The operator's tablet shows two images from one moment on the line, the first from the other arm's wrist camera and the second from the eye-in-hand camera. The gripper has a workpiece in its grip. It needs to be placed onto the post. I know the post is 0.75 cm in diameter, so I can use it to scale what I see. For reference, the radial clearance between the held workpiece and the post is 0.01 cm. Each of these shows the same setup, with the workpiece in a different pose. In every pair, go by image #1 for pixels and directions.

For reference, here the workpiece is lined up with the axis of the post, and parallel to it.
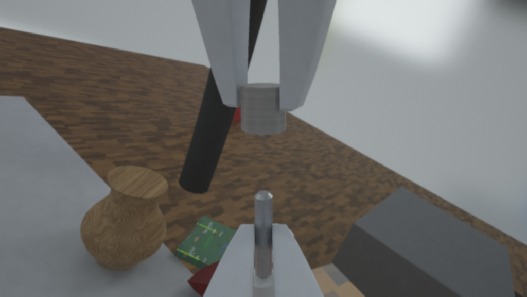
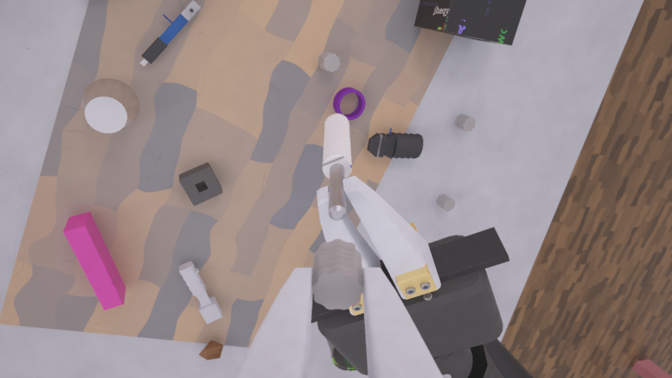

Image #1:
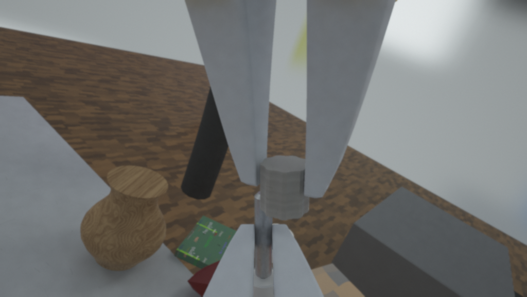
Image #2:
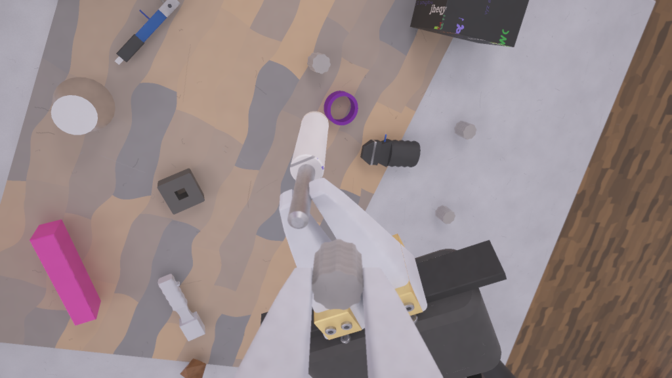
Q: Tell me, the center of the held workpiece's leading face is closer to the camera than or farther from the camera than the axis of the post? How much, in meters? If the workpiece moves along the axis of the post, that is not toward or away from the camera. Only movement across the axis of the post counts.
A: 0.0178 m closer

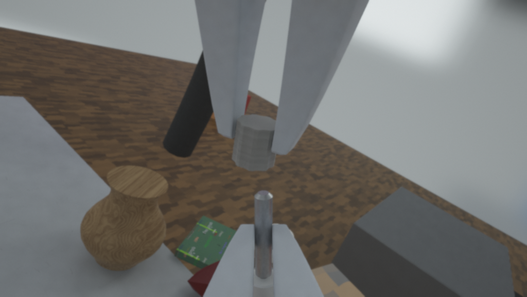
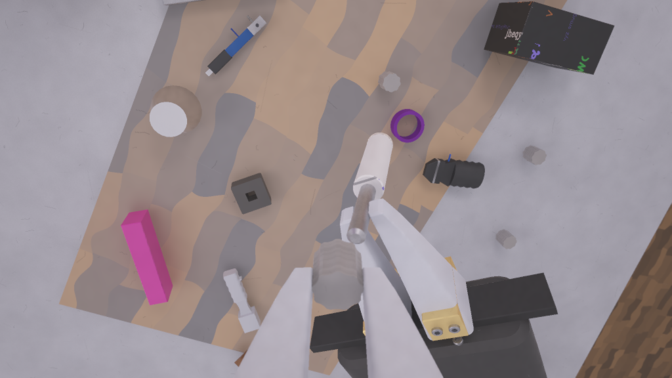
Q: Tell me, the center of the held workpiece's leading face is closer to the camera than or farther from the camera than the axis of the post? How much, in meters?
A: 0.0020 m farther

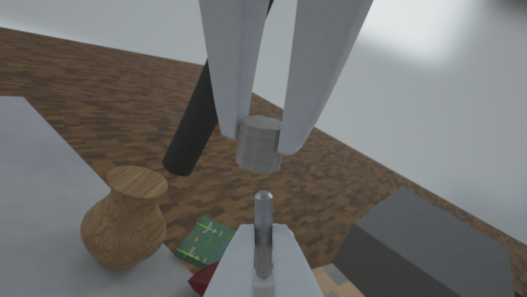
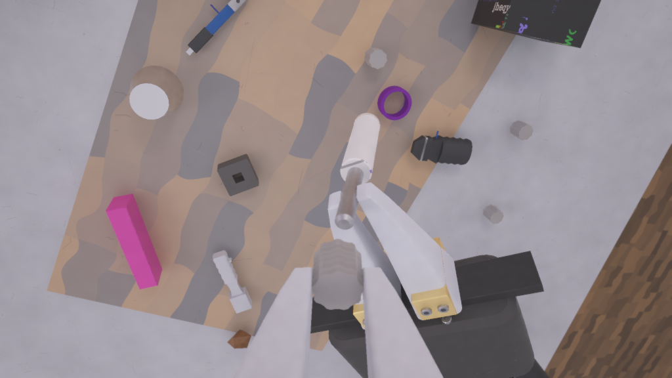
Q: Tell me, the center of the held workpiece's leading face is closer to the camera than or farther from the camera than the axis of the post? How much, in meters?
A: 0.0041 m closer

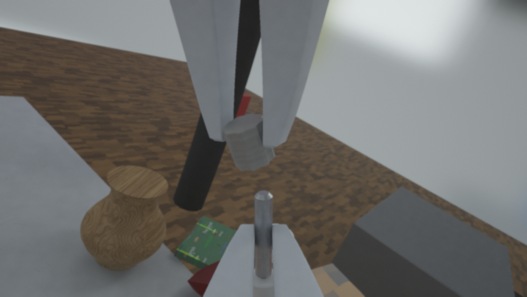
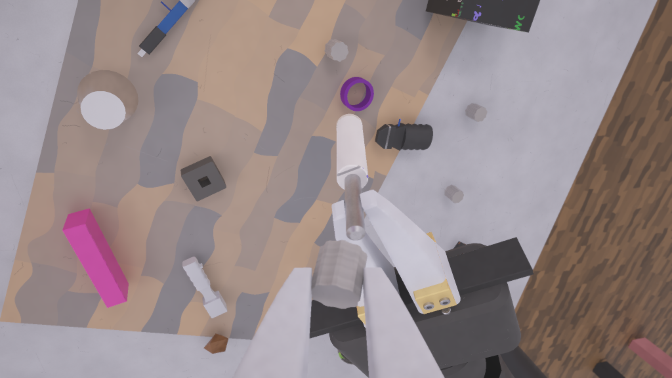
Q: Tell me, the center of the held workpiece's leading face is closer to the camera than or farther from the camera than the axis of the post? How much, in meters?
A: 0.0048 m farther

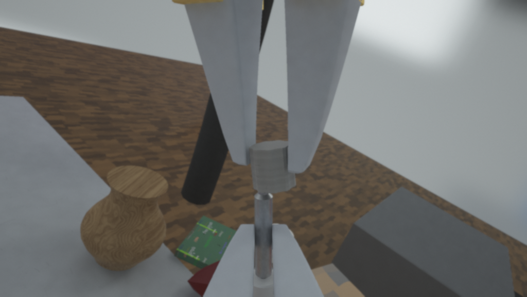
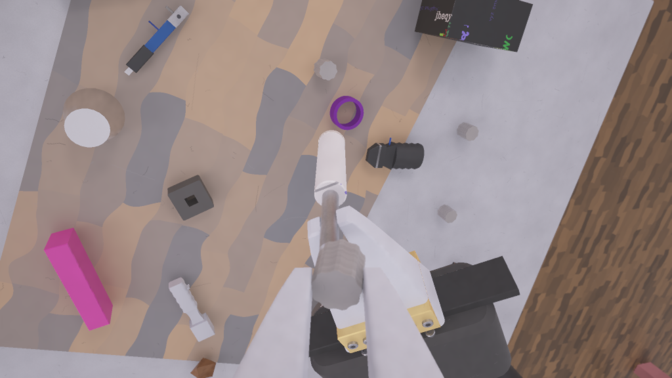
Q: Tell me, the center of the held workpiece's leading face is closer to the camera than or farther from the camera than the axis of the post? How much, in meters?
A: 0.0011 m closer
